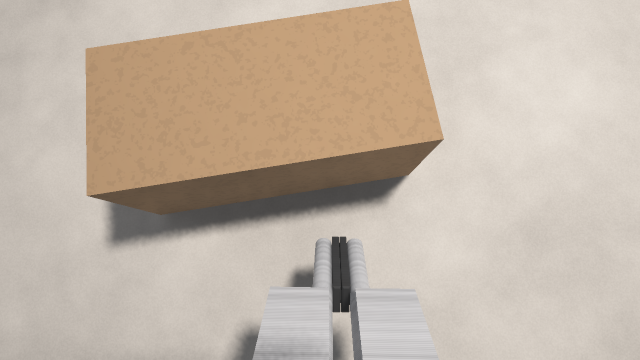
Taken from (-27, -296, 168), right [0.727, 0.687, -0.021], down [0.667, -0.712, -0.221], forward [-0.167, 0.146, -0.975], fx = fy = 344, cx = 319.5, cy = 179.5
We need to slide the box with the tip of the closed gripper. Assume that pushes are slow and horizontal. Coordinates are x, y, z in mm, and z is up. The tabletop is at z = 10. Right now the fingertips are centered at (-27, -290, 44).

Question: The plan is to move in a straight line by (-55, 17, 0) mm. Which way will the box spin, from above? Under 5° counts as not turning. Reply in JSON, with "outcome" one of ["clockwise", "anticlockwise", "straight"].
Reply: {"outcome": "straight"}

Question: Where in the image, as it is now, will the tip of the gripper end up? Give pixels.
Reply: (264, 115)
